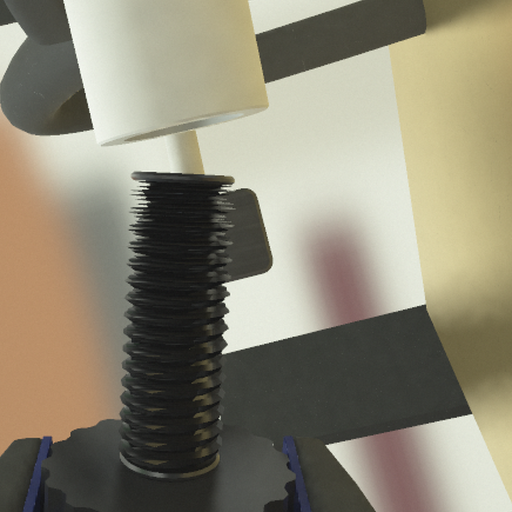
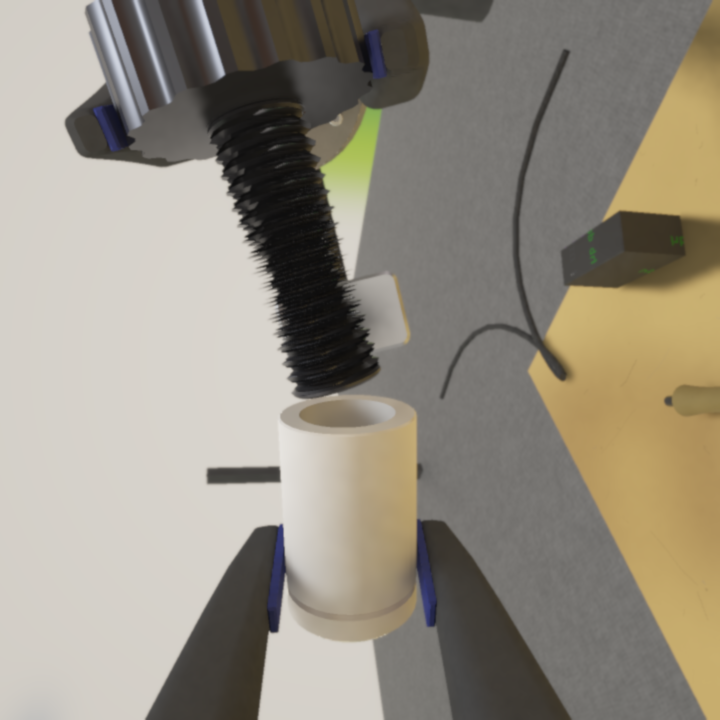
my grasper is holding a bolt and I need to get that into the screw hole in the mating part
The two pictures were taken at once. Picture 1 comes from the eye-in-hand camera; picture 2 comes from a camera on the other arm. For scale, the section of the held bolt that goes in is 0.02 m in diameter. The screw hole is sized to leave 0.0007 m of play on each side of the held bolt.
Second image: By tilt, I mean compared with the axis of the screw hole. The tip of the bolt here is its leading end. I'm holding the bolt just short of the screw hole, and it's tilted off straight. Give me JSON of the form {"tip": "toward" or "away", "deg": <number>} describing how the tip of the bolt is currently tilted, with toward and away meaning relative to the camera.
{"tip": "toward", "deg": 2}

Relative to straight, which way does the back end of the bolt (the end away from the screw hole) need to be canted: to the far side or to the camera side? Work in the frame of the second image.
Camera side

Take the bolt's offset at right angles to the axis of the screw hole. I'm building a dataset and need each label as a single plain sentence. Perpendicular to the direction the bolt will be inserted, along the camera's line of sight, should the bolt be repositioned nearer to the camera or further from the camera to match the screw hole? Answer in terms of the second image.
It should be repositioned further from the camera.

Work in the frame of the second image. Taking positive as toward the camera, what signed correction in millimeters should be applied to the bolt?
-4.8 mm

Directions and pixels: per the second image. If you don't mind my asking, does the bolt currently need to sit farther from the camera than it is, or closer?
farther

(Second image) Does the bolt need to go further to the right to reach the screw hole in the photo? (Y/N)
Y

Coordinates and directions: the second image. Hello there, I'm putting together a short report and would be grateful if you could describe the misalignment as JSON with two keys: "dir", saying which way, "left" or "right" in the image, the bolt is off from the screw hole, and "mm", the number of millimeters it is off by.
{"dir": "left", "mm": 1.9}

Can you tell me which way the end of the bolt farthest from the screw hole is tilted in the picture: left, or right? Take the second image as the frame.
Left

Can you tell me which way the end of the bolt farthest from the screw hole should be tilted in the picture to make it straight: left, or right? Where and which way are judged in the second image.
Right

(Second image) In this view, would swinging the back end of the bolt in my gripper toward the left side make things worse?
Yes
